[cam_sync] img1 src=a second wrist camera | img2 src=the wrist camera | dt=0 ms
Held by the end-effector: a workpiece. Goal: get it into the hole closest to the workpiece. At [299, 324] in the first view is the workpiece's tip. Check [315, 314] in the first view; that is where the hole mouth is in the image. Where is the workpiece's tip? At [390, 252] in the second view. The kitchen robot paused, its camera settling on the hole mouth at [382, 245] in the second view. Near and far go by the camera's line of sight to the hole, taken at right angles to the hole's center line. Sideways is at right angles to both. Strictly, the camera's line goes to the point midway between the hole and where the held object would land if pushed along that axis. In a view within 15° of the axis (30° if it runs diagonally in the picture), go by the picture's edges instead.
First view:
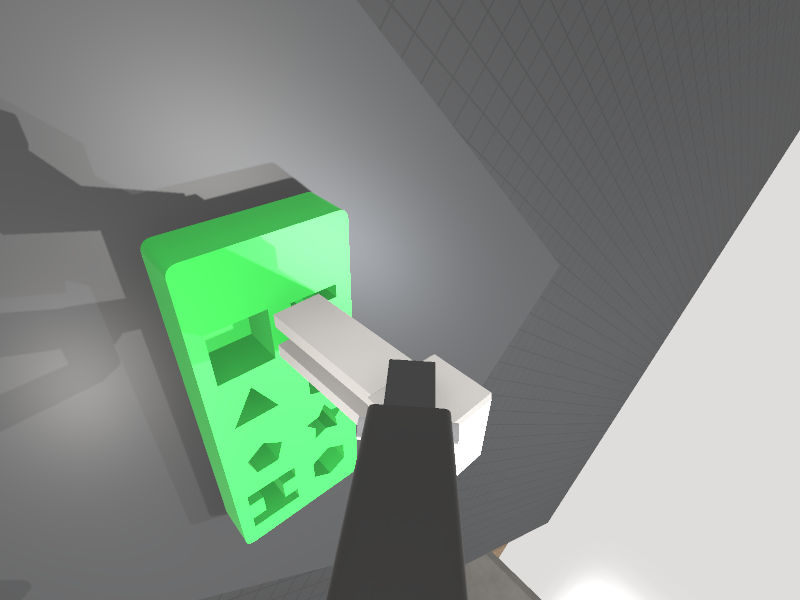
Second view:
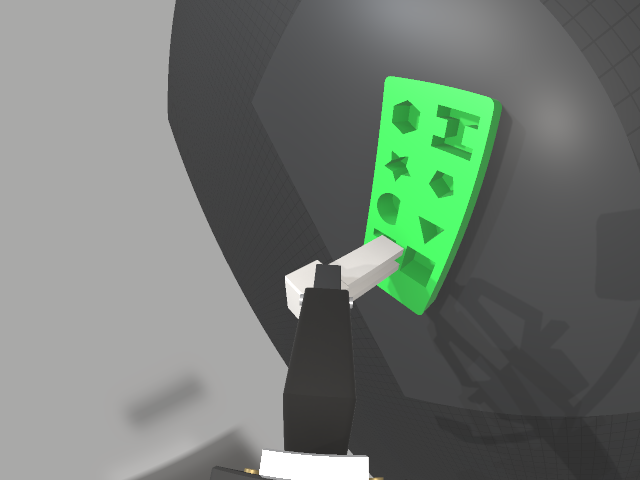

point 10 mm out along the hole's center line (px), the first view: [331, 327]
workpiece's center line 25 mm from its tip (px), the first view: [342, 359]
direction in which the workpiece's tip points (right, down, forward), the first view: [-0.70, -0.44, 0.56]
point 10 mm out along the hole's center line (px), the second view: [373, 251]
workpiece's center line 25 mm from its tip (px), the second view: [365, 268]
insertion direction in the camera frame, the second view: [0.75, -0.37, 0.55]
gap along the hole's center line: 1.7 mm
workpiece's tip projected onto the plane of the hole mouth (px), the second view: [391, 251]
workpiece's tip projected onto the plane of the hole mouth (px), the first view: [296, 322]
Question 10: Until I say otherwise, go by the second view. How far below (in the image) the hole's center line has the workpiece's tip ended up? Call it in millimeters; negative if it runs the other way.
7.0
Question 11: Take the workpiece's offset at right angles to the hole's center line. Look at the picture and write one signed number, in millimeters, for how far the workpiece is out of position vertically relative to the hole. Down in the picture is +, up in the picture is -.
+7.0 mm
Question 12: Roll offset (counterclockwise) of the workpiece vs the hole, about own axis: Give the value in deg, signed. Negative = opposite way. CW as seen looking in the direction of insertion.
0
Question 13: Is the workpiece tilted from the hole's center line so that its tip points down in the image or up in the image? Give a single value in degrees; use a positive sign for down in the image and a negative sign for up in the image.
2
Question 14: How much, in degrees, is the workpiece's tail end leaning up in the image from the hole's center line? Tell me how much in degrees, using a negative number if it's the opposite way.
2
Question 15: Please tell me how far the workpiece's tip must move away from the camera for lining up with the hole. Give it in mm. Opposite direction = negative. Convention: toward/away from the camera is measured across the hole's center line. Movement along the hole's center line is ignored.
4.2
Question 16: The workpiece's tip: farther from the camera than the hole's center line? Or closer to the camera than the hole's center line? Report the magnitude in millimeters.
4.2 mm closer
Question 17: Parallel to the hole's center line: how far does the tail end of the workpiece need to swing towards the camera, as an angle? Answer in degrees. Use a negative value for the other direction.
1
